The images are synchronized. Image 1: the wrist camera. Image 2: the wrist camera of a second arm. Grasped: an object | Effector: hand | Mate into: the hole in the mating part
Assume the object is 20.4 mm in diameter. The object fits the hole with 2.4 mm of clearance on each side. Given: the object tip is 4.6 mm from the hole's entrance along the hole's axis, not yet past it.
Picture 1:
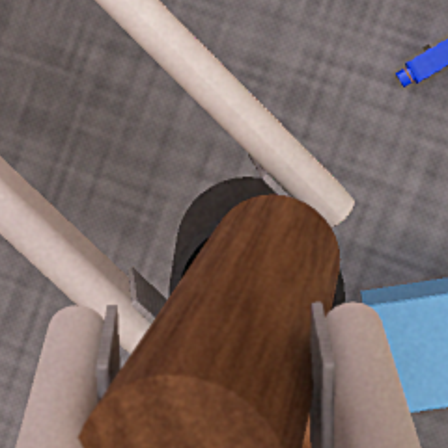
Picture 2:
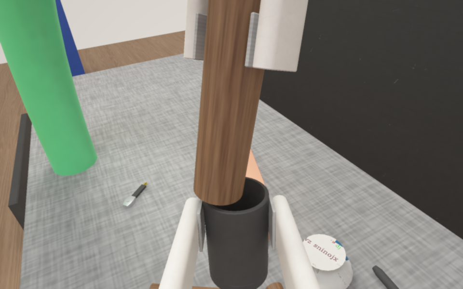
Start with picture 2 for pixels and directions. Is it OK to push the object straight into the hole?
Not yet. Tilt the object's tail end 9 degrees to the left and 4 degrees away from the viewer, pivoting on its tip. Move the object 7.2 mm to the right and 3.2 mm away from the viewer. Then guide it straight in.
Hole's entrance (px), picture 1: (256, 298)
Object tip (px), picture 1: (274, 258)
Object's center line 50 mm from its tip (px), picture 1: (228, 367)
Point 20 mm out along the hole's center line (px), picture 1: (262, 329)
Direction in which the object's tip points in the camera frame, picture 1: [0.20, -0.15, 0.97]
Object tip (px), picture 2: (218, 189)
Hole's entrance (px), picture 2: (235, 192)
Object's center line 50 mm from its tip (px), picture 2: (233, 69)
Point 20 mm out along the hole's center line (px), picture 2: (233, 151)
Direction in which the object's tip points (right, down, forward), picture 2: [-0.12, 0.87, 0.48]
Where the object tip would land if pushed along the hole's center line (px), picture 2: (218, 198)
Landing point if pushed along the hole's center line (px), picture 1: (272, 252)
